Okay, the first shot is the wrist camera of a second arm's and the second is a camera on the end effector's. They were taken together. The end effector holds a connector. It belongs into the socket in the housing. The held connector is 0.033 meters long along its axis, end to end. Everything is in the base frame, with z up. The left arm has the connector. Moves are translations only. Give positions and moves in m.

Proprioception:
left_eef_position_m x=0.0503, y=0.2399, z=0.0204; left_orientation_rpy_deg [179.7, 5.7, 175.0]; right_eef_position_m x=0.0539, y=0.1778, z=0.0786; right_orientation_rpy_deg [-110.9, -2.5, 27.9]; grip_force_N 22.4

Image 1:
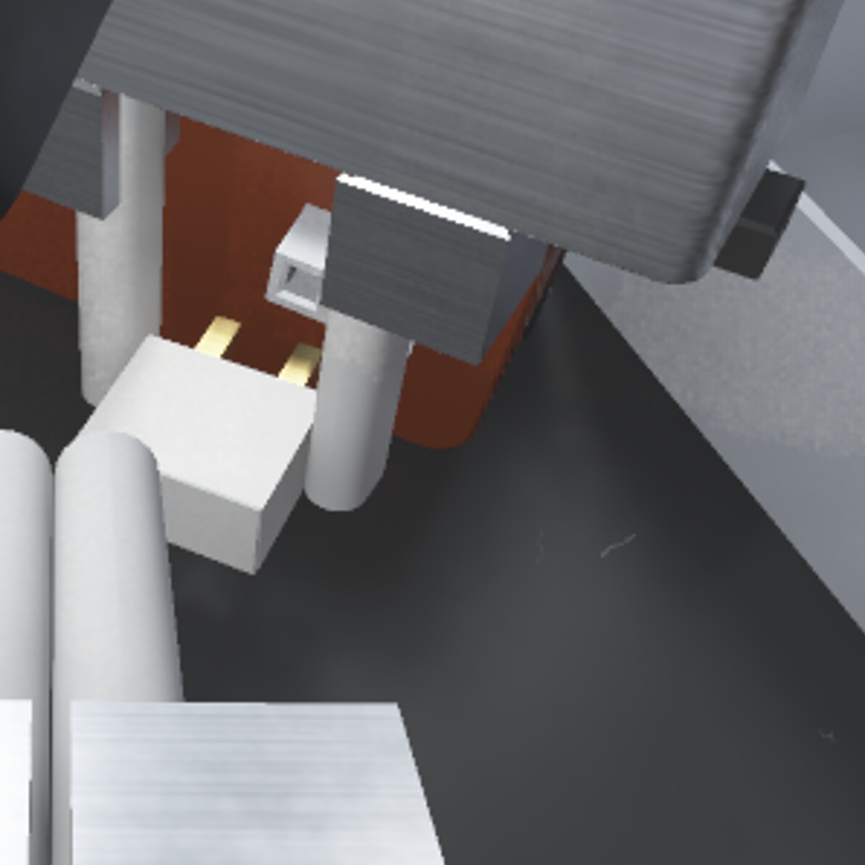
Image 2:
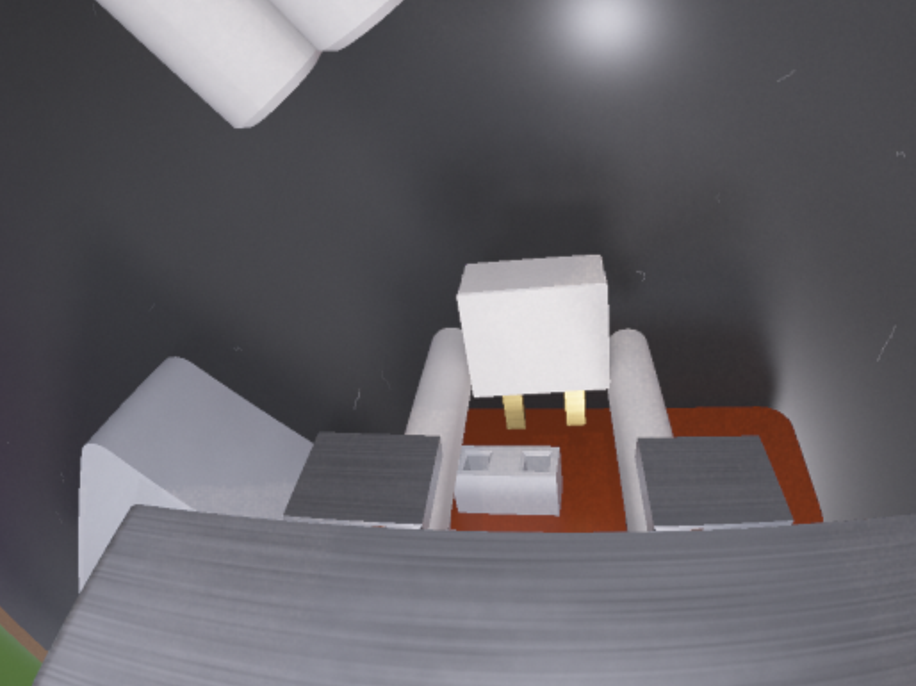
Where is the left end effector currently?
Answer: x=0.0503, y=0.2399, z=0.0204
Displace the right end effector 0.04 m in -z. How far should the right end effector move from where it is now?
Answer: x=0.0000, y=0.0000, z=-0.0400
